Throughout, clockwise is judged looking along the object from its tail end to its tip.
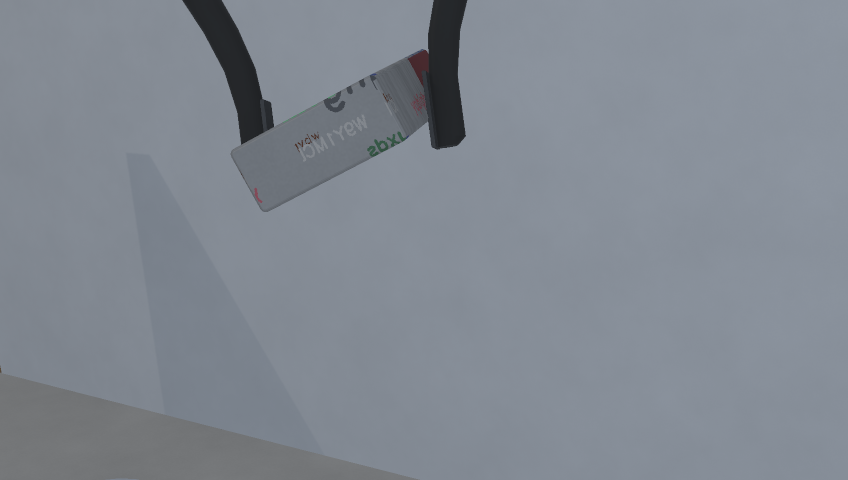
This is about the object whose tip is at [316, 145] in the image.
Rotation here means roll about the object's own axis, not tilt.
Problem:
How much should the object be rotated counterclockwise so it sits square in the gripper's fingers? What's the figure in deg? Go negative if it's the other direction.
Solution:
18

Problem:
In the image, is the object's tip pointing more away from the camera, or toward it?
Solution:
toward
